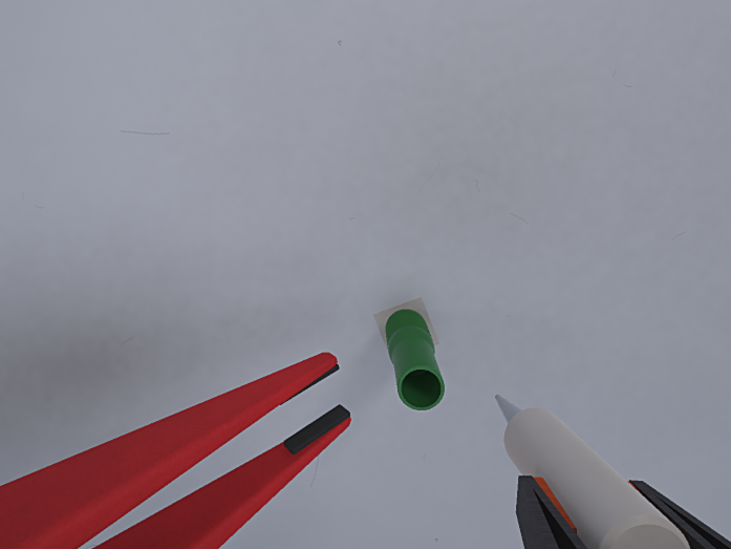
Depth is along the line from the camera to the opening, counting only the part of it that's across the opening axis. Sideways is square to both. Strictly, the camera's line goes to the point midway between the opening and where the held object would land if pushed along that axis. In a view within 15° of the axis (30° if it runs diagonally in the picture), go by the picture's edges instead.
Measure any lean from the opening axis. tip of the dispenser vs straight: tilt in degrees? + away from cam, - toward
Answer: +5°
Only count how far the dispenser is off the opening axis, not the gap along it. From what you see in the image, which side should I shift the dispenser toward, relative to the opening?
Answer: The left
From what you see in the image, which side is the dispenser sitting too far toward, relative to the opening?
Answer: The right
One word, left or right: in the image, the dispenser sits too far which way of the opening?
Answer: right
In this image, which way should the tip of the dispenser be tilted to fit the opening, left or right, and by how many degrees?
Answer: Right, 6 degrees
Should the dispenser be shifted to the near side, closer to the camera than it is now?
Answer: No
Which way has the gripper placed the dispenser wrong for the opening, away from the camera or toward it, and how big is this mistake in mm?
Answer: Toward the camera, 5.8 mm.
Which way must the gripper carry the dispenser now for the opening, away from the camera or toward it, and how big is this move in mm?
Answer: Away from the camera, 5.8 mm.
